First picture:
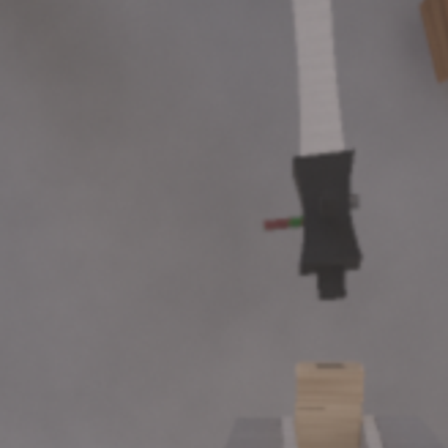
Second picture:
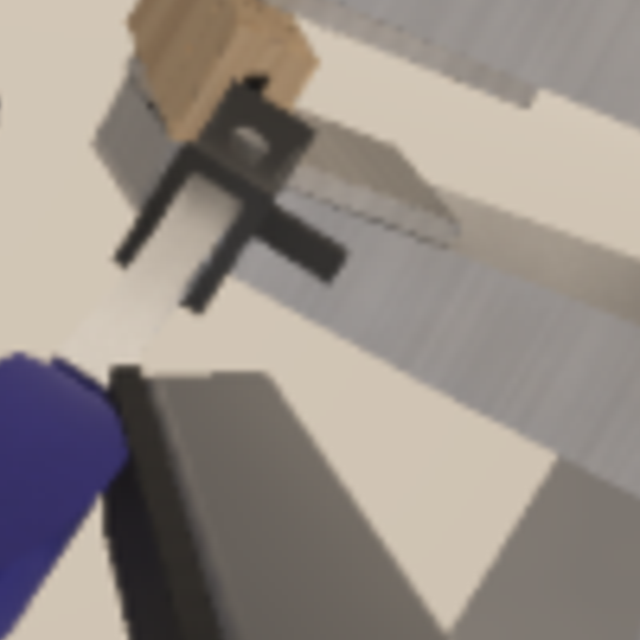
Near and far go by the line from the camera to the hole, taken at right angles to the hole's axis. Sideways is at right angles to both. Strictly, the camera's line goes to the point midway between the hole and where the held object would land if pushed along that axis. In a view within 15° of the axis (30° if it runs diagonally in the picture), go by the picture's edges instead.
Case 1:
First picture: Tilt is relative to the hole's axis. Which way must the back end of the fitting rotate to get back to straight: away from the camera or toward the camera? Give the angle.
Toward the camera, 20°

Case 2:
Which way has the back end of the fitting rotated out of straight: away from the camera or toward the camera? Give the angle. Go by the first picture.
Away from the camera, 20°

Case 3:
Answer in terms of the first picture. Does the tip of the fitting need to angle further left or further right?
Further left

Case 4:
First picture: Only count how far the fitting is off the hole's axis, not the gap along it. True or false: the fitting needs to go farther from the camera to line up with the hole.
False
